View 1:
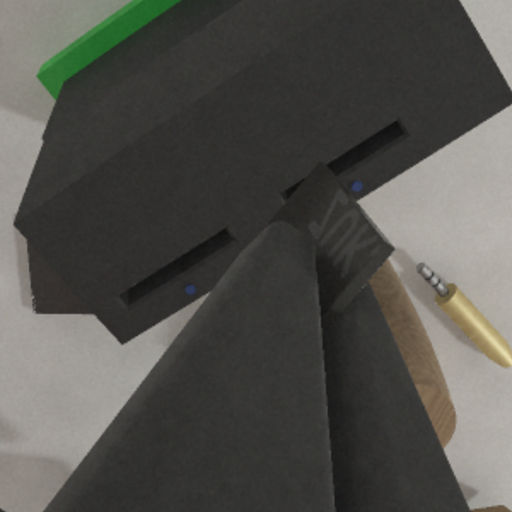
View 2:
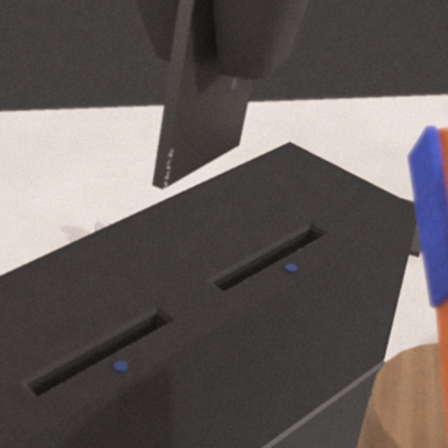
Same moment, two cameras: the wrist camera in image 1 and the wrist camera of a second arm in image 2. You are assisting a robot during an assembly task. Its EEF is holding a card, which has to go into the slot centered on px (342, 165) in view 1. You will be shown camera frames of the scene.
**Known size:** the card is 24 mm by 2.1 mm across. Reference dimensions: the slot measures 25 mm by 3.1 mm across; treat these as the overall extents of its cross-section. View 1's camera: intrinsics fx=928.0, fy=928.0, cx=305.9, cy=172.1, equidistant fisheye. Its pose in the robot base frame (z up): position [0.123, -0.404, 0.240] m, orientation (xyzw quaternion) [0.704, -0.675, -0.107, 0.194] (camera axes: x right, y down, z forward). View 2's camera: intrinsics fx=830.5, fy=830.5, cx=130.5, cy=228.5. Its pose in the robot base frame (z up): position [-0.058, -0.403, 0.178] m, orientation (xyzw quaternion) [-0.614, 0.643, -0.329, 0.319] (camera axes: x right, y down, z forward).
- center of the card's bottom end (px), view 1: (276, 222)
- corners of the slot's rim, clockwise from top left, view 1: (279, 195), (397, 121), (405, 134), (289, 207)
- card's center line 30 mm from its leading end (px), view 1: (326, 309)
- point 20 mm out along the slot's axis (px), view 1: (360, 216)
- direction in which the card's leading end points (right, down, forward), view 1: [-0.25, -0.33, 0.91]
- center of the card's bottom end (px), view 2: (198, 165)
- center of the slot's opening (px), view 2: (269, 255)
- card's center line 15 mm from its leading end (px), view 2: (214, 75)
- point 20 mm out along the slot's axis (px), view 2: (280, 156)
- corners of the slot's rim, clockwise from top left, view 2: (211, 279), (310, 225), (323, 233), (224, 288)
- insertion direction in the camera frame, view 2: [0.01, 0.81, 0.58]
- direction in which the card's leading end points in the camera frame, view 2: [-0.12, 0.86, 0.49]
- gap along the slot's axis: 20 mm
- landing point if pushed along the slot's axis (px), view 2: (193, 262)
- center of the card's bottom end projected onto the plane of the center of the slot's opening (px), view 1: (267, 170)
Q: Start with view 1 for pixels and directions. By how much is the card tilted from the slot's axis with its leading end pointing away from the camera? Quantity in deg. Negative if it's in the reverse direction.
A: 3
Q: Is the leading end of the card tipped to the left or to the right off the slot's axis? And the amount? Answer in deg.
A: left, 9°
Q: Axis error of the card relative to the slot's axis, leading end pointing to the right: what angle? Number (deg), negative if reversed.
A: -9
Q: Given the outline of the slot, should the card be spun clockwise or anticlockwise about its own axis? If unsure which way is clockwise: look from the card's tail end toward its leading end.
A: clockwise
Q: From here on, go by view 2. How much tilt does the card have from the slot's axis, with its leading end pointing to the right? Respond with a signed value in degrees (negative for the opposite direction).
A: -6
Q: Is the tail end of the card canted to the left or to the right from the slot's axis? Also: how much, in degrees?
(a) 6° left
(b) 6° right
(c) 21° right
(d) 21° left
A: b
